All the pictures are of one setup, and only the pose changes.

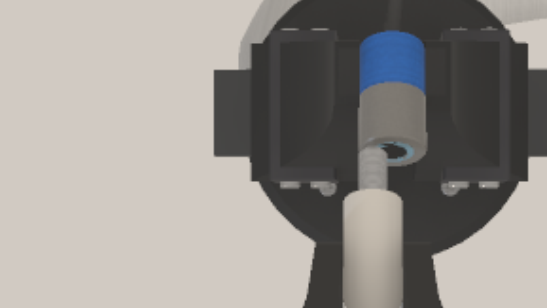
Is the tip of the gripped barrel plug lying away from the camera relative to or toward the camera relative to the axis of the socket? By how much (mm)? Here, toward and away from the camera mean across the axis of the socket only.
toward, 4.1 mm
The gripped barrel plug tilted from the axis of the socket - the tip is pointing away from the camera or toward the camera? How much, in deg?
away, 1 degree
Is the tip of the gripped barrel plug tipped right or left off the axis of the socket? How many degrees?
0 degrees
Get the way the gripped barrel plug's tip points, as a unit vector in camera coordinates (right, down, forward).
[0.00, -0.91, 0.41]

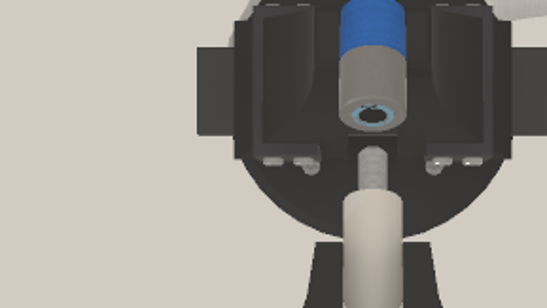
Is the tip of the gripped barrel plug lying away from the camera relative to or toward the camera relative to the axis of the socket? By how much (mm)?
0.0 mm
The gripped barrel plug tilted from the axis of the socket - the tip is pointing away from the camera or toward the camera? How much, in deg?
0 degrees
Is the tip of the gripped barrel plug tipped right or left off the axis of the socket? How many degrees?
0 degrees
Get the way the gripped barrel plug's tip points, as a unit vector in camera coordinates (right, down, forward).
[0.00, -0.91, 0.41]

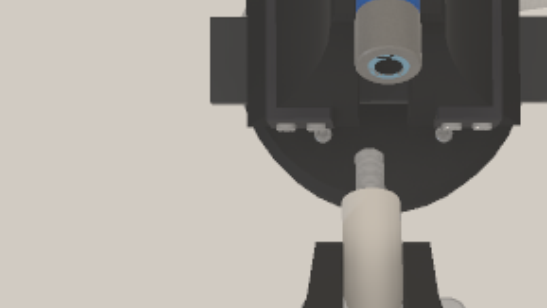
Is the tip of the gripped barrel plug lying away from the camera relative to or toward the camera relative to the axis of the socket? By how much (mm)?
away, 1.4 mm
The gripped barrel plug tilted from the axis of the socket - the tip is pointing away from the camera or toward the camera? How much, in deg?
away, 2 degrees
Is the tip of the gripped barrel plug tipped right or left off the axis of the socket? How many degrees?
left, 1 degree
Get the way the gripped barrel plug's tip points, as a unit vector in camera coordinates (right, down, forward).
[-0.03, -0.89, 0.46]

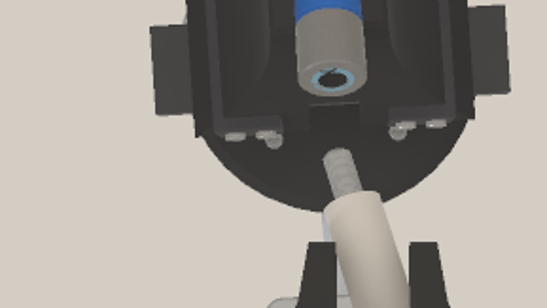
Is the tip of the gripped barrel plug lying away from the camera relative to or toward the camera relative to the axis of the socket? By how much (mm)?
away, 2.9 mm
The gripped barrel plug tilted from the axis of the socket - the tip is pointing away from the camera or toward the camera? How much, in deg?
toward, 3 degrees
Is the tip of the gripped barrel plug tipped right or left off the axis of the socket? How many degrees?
left, 12 degrees
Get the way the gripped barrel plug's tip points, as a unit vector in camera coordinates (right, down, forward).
[-0.29, -0.90, 0.32]

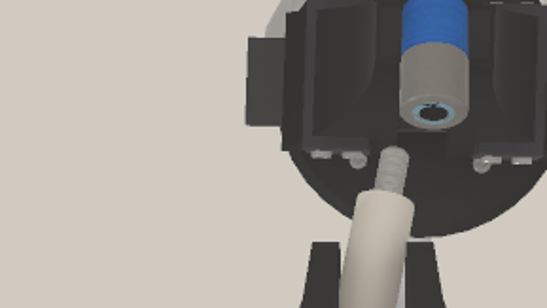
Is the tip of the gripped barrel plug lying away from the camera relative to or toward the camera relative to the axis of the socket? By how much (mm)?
0.0 mm
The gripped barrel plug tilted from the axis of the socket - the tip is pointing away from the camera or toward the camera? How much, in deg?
toward, 2 degrees
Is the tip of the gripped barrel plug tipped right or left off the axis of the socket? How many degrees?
right, 8 degrees
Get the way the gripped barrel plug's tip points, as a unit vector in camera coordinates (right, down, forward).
[0.18, -0.91, 0.36]

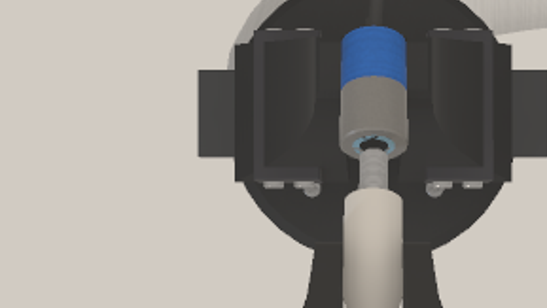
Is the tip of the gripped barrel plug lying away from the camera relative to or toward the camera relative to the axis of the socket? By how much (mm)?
toward, 2.0 mm
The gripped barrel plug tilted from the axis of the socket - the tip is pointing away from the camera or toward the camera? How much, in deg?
away, 3 degrees
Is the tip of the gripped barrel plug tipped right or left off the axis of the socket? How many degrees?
0 degrees
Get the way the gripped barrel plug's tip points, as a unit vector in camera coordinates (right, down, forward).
[0.01, -0.89, 0.46]

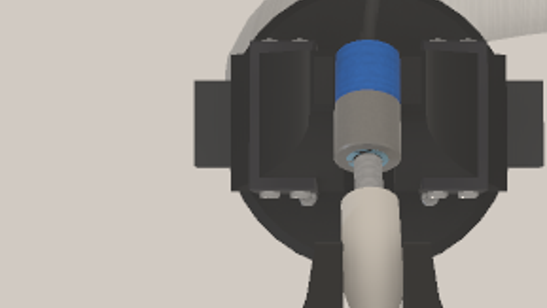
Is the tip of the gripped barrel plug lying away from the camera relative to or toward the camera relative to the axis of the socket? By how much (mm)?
toward, 1.5 mm
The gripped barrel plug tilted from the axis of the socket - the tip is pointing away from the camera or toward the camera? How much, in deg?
away, 10 degrees
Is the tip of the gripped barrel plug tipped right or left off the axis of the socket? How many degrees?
left, 2 degrees
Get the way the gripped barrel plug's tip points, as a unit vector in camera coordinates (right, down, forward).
[-0.04, -0.82, 0.57]
